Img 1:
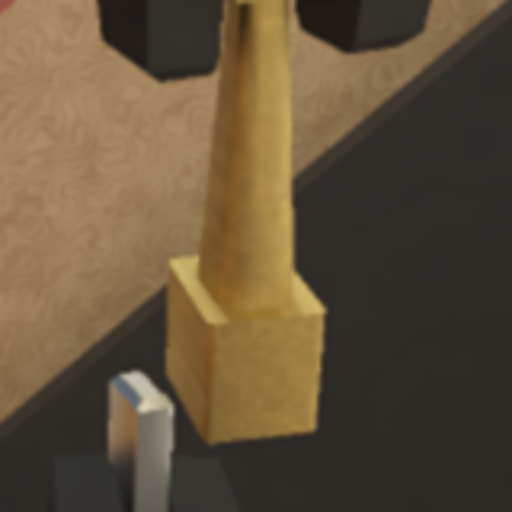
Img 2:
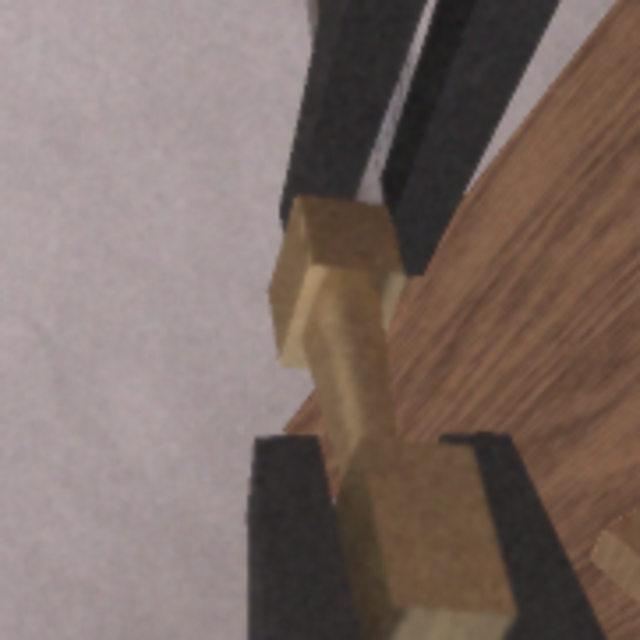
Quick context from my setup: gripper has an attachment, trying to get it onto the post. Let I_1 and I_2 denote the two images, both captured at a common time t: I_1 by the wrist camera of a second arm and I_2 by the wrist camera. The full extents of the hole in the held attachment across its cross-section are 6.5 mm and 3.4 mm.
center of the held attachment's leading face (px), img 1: [237, 402]
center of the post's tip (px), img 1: [141, 385]
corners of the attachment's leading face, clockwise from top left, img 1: [164, 373], [268, 362], [316, 433], [204, 445]
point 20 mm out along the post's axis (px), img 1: [149, 144]
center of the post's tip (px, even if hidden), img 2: [375, 297]
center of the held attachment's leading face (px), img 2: [326, 249]
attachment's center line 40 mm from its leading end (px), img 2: [395, 588]
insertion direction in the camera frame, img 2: [0.04, -0.75, 0.66]
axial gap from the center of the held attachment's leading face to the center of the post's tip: 0.6 mm
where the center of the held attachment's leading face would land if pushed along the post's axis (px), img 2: [325, 245]
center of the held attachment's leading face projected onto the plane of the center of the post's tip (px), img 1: [237, 408]
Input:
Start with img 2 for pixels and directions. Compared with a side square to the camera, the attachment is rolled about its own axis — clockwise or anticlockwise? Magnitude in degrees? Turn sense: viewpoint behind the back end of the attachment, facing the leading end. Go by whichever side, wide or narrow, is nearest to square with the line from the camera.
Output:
clockwise, 23°
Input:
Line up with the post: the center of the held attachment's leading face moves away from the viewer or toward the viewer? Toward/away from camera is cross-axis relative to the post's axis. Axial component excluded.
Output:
away
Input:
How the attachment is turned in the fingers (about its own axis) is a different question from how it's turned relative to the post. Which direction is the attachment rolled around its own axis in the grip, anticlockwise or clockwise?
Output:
clockwise
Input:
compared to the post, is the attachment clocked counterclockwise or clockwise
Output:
clockwise
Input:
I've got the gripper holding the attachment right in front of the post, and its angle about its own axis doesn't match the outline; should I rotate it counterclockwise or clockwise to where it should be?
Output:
Rotate it 8° counterclockwise.
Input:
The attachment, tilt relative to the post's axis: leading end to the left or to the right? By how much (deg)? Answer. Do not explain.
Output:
left, 3°
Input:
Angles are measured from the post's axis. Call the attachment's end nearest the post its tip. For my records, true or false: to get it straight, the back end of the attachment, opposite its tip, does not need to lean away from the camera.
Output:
False
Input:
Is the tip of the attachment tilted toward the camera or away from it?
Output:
away
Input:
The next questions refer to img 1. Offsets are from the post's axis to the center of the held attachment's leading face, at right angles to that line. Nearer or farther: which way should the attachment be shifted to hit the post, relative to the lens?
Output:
Farther
